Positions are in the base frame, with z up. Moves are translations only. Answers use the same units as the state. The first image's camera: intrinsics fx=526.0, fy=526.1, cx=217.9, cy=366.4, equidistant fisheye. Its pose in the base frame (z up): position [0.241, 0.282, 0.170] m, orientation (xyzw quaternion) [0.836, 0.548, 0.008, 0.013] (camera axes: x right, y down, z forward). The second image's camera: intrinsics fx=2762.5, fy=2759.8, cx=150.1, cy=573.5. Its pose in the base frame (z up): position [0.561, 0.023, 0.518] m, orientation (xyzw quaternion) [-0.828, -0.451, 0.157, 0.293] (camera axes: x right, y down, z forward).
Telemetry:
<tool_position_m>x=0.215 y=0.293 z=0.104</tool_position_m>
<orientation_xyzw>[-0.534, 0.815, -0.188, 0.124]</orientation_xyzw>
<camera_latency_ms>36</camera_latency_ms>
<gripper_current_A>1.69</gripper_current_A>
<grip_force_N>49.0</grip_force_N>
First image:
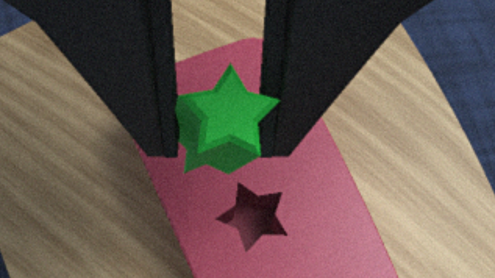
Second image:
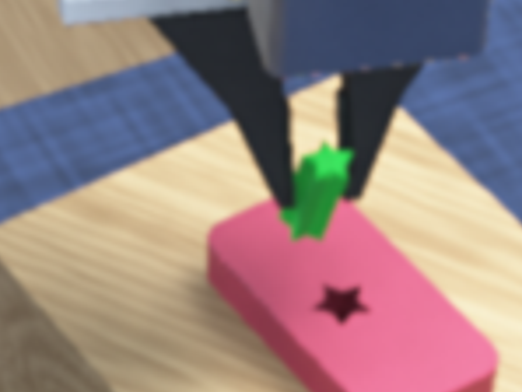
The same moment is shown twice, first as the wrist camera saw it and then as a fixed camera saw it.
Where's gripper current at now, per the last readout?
1.69 A
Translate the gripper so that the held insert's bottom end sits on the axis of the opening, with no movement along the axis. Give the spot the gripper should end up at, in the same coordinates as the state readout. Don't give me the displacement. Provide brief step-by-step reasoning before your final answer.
Now at x=0.215 y=0.293 z=0.104
Move by x=0.009 y=0.005 z=0.000
x: 0.215 + 0.009 = 0.224
y: 0.293 + 0.005 = 0.298
z: 0.104 + 0.000 = 0.104
Final answer: x=0.224 y=0.298 z=0.104
